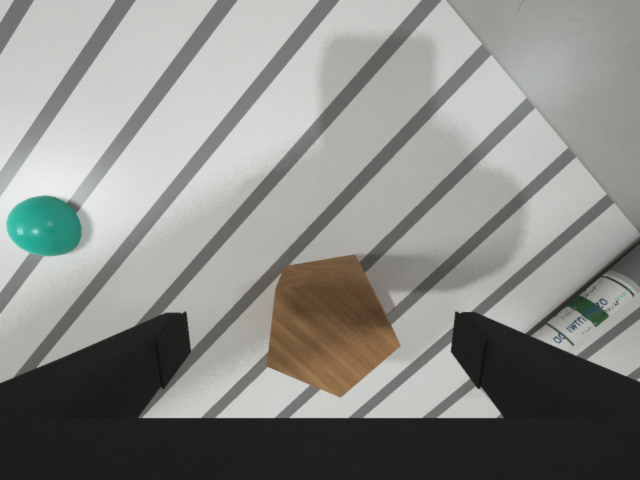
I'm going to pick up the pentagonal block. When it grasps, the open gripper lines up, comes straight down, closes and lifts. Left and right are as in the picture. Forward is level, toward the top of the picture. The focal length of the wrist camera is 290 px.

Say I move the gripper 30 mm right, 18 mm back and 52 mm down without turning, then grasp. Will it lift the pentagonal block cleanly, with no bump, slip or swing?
No.
